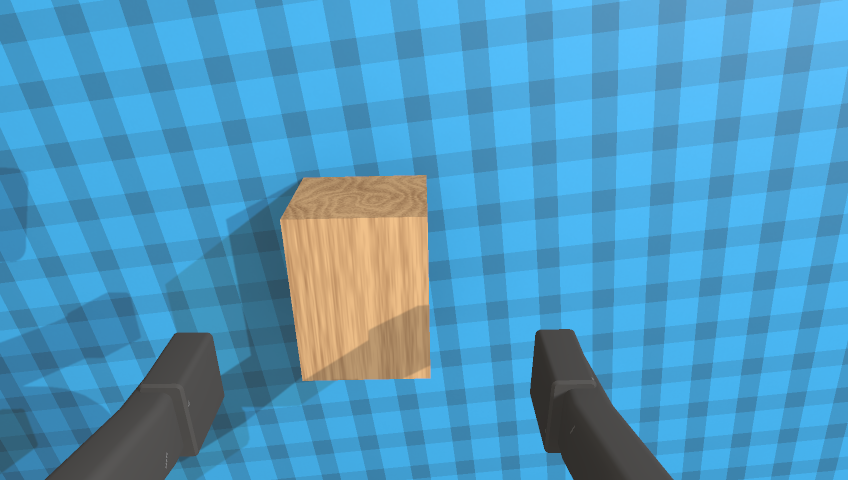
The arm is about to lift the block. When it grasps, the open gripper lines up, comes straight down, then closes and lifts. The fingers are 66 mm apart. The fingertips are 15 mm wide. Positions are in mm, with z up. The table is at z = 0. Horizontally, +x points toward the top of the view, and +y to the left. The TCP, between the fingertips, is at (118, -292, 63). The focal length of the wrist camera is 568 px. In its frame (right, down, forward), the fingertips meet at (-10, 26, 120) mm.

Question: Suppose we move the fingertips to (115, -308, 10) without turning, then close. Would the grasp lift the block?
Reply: No.

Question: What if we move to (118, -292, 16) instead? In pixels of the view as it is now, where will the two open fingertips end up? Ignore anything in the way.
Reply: (272, 261) and (502, 259)

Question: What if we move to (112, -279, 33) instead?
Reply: (209, 309) and (460, 307)

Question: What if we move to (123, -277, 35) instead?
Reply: (192, 278) and (455, 276)

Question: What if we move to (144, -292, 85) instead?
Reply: (149, 314) and (570, 310)

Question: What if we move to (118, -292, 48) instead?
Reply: (240, 322) and (520, 320)
